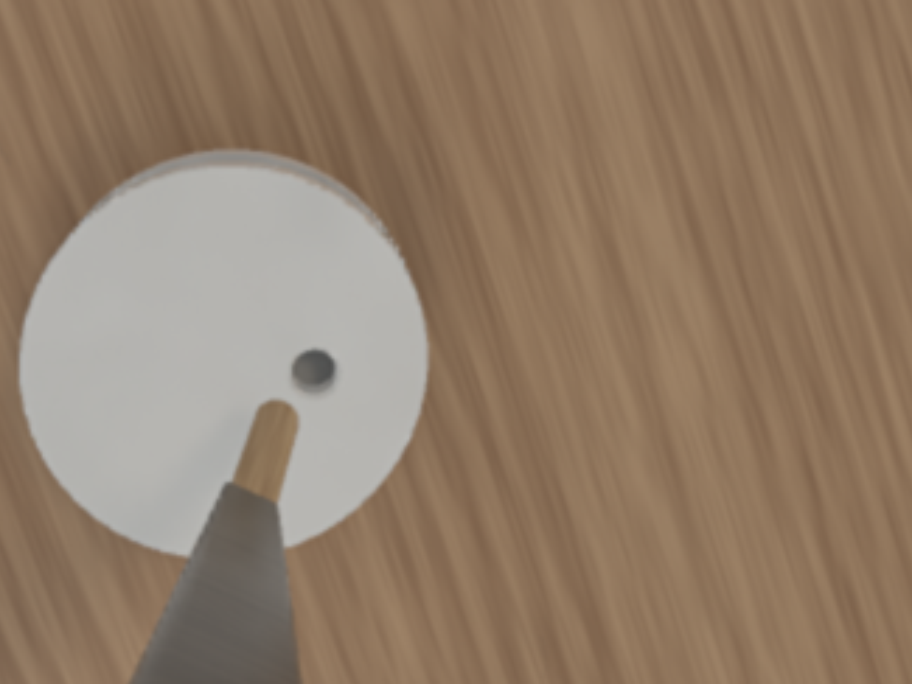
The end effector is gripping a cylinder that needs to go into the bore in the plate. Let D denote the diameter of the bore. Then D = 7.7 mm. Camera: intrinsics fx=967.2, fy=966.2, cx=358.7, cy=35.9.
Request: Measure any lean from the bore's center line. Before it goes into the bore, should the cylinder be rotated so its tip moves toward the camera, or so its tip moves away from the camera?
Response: It should be rotated so its tip moves away from the camera.

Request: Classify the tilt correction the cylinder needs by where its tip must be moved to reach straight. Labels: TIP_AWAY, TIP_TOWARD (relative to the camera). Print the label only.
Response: TIP_AWAY

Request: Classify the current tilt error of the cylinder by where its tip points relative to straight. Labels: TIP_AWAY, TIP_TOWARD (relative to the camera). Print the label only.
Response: TIP_TOWARD

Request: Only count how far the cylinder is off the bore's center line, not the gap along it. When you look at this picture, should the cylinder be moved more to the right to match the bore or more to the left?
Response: right

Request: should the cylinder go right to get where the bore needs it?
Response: yes

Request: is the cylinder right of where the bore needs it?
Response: no

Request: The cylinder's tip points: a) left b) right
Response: b

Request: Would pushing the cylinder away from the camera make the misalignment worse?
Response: Yes
